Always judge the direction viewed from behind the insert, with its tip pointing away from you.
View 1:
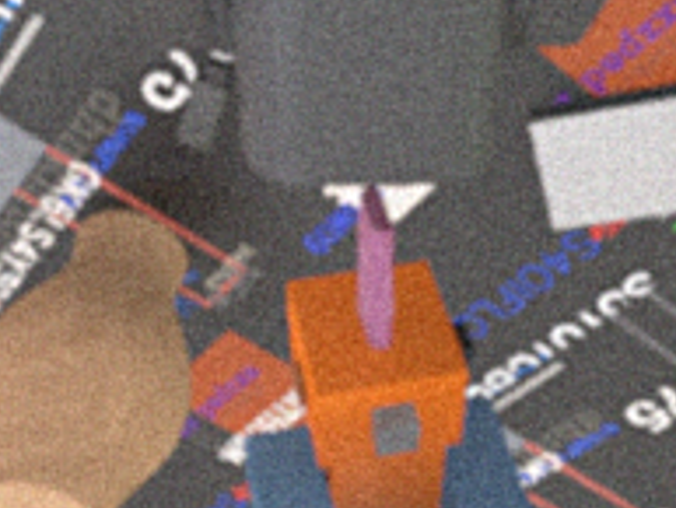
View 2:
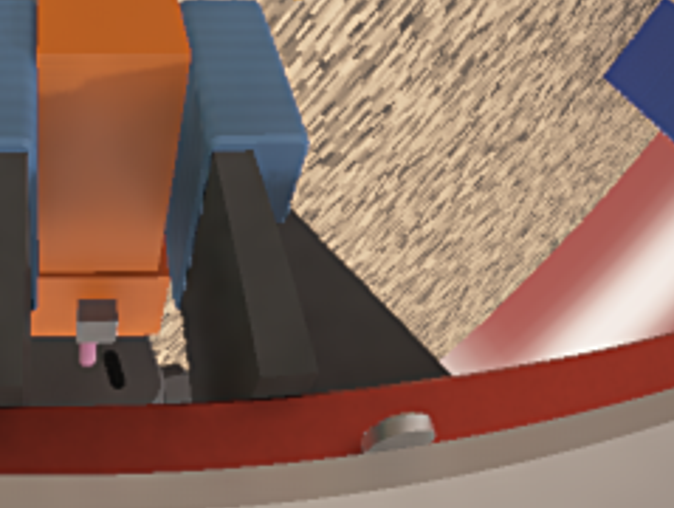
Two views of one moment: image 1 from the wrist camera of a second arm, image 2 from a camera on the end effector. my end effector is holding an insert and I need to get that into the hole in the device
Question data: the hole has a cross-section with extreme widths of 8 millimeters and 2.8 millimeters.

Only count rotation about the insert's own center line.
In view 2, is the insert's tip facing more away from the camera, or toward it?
away
